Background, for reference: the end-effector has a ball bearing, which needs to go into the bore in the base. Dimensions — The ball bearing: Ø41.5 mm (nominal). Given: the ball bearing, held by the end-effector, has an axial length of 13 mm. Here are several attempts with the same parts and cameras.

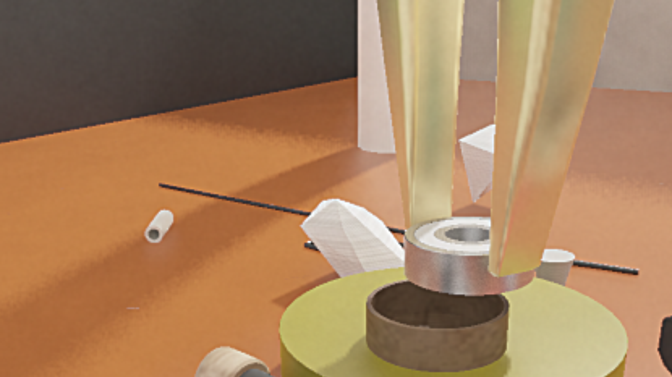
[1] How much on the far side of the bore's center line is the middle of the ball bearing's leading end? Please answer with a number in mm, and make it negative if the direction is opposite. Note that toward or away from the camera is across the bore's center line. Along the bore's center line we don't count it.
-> 7.8
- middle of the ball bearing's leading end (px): (467, 272)
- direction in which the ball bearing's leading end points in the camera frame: [0.06, 0.93, 0.36]

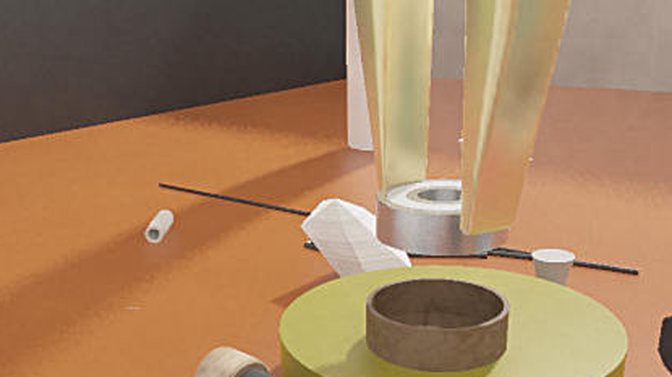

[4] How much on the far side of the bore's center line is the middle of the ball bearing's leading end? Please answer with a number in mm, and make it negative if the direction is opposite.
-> 3.1
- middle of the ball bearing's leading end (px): (441, 234)
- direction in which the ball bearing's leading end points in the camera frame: [0.06, 0.93, 0.37]

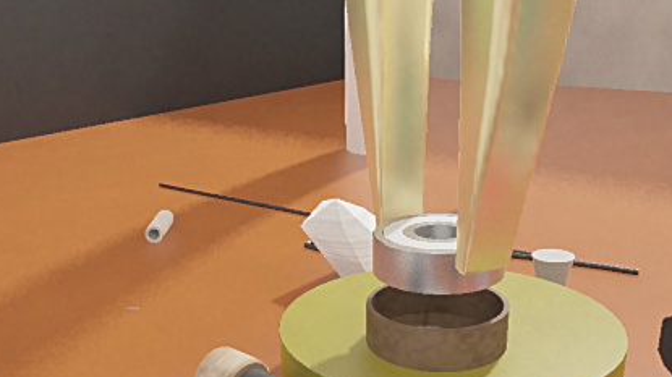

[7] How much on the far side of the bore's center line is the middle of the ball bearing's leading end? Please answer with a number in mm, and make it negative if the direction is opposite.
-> 0.0
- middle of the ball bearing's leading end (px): (437, 270)
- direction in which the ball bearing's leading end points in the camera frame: [0.06, 0.93, 0.37]

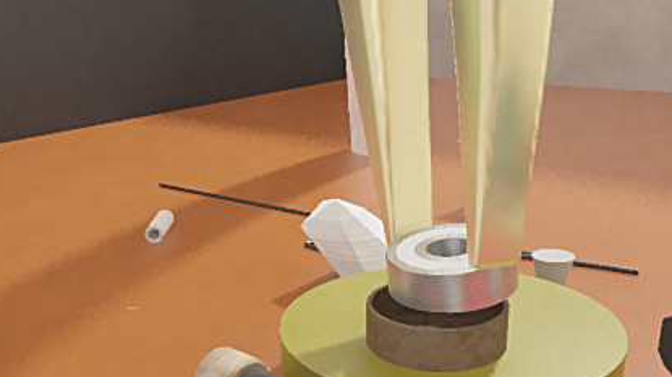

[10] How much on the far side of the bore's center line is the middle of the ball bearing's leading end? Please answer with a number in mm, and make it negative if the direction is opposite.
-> 4.8
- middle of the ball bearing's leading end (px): (452, 283)
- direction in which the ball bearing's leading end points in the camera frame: [0.16, 0.90, 0.41]

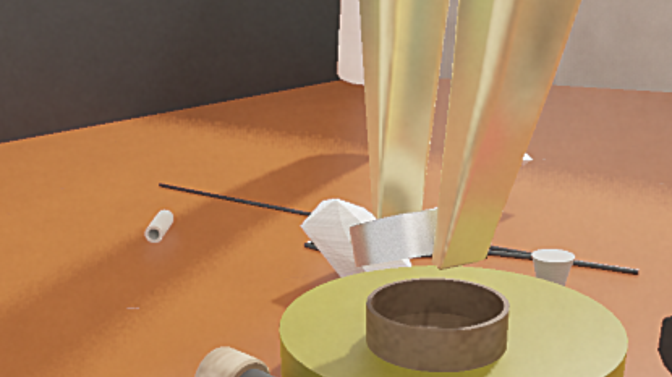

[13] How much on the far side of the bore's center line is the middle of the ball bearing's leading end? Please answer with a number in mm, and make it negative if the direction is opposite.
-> -4.2
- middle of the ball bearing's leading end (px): (420, 256)
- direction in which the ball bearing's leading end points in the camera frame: [0.17, 0.99, 0.01]

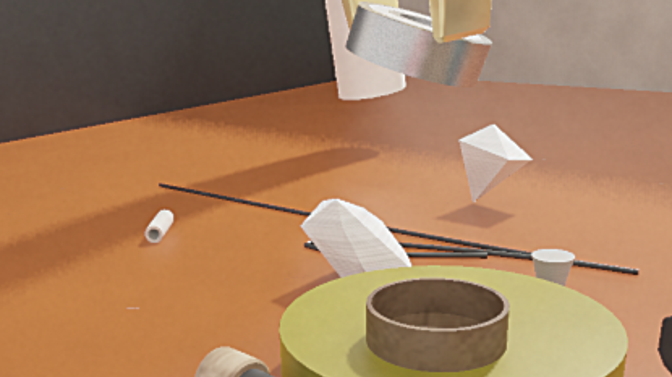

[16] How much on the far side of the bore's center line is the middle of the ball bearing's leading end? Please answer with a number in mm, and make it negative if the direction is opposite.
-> 8.6
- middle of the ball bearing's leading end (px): (410, 64)
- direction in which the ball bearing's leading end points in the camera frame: [-0.25, 0.86, 0.44]

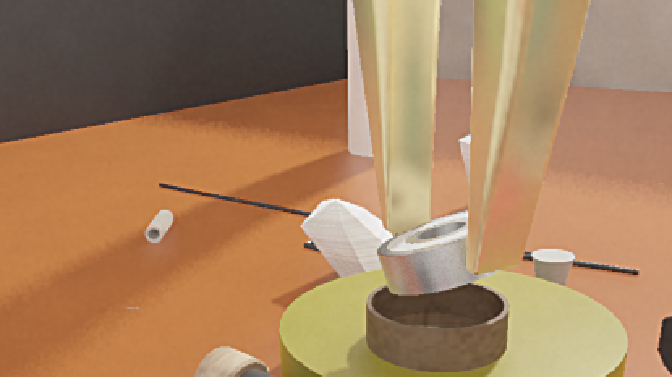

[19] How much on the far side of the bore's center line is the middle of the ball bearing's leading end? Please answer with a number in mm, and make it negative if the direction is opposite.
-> -7.1
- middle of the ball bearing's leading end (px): (453, 269)
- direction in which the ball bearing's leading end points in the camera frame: [0.34, 0.92, 0.19]

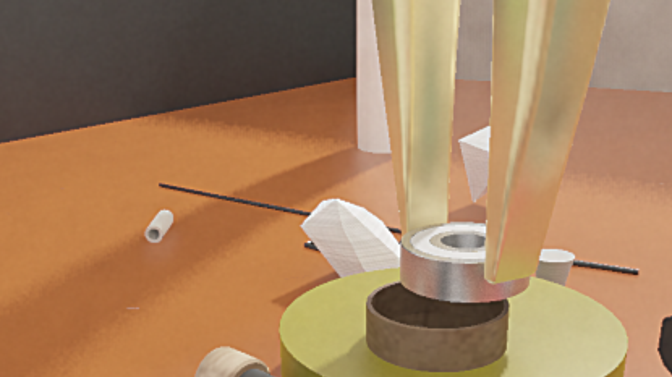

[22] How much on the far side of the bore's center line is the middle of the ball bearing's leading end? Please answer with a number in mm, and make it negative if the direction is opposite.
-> 7.1
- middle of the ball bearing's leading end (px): (463, 278)
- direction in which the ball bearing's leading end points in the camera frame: [0.06, 0.93, 0.37]
